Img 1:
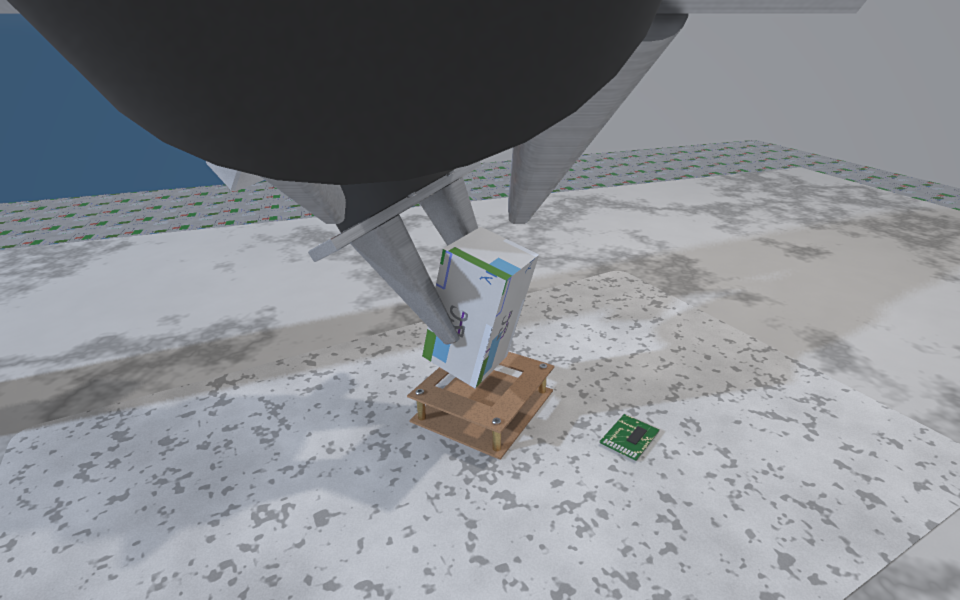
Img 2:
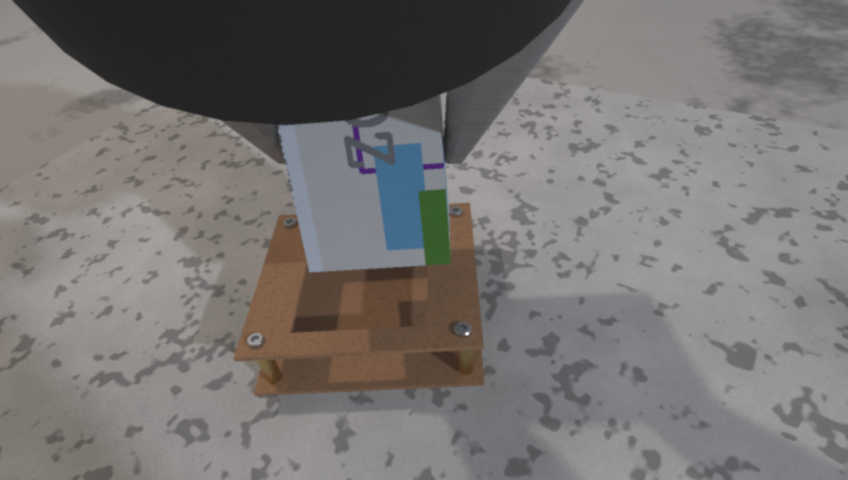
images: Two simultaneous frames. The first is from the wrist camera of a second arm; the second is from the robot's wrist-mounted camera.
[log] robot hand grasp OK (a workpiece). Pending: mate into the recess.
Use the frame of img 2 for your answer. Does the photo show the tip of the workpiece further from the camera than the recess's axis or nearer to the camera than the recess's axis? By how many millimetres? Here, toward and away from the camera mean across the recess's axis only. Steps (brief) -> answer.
Img 2: bottom at [386, 235], recess at [364, 278]
Img 1: bottom at [465, 356], recess at [479, 378]
Let g be the gap along the axis, d the offset away from img 2's camera, and s the offset to the right in img 2
s ≈ 9.3 mm
In img 2 it looks 10.6 mm out along the axis: 0.7 g + 0.71 d - 0.03 s = 10.6
In img 1 it looks 12.9 mm out along the axis: 0.81 g - 0.19 d - 0.55 s = 12.9
Solving: g = 21.0 mm, d = -5.4 mm
=> Nearer, 5.4 mm
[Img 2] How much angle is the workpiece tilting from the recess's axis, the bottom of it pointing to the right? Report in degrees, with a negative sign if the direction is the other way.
-3
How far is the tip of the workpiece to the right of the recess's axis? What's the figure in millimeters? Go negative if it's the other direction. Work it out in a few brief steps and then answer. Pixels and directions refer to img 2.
Bottom at [386, 235], recess at [364, 278]
Gap along the axis ≈ 21.0 mm
Pushed straight in, it lands at [395, 283]
Its miss has a component of 29.1 px to the right
Scale that way ≈ 3.12 px/mm
Offset = 29.1 / 3.12 = 9.3 mm
=> 9.3
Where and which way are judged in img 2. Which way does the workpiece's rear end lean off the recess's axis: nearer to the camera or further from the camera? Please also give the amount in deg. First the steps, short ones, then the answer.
If it were straight, the workpiece would be seen about 48° from end-on
It's seen about 63° from end-on
Its rear end leans 63 - 48 = 15° further from the camera, so its bottom points nearer to the camera
=> Further, 15°
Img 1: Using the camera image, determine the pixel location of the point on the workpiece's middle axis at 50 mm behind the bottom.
[483, 288]
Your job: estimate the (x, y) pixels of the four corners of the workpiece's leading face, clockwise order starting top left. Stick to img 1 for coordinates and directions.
[421, 356], [457, 328], [507, 356], [475, 388]
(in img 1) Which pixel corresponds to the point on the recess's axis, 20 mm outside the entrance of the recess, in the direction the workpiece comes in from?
[479, 351]
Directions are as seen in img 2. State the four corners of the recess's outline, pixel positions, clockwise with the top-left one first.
[311, 238], [427, 231], [427, 325], [289, 333]
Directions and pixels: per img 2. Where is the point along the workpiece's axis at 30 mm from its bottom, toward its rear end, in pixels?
[372, 135]
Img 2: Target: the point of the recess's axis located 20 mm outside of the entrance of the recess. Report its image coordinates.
[352, 232]
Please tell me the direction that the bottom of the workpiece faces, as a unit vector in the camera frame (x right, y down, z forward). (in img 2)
[0.09, 0.88, 0.47]
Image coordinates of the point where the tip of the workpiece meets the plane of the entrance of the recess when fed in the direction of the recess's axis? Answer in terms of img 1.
[466, 385]
